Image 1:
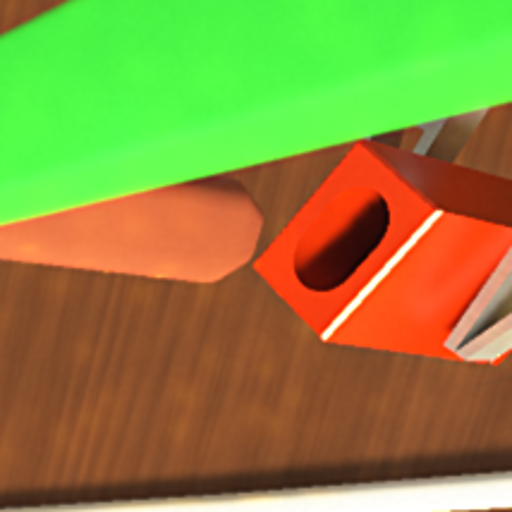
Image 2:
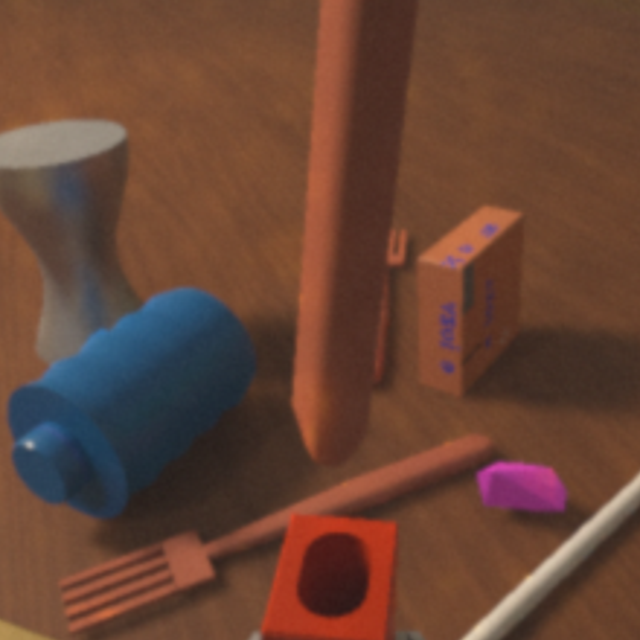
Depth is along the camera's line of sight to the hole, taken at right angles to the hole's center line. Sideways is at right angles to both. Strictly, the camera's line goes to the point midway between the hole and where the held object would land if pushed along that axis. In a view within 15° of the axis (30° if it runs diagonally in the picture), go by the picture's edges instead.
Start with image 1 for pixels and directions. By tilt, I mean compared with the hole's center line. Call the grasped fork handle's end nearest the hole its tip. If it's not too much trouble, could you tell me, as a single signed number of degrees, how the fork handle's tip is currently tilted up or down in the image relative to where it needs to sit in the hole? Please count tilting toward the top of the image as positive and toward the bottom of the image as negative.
+2°
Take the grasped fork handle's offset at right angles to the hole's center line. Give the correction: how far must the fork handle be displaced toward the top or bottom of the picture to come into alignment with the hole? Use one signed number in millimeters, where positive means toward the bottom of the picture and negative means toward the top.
-1.4 mm
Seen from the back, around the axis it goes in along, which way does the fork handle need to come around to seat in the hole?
Clockwise
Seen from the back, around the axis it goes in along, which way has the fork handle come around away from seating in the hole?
Counterclockwise
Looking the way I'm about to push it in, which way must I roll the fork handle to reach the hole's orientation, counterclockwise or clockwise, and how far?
Clockwise, 26°.
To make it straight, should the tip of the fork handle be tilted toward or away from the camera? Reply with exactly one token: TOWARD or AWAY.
AWAY
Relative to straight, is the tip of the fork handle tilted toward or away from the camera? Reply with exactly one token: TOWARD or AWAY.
TOWARD
